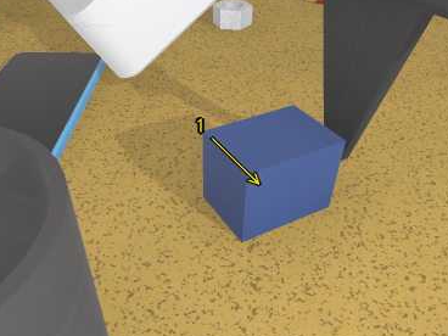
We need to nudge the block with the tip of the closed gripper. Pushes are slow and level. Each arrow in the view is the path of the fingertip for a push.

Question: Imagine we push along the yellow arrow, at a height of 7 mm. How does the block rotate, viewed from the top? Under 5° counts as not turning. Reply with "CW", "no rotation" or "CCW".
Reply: no rotation
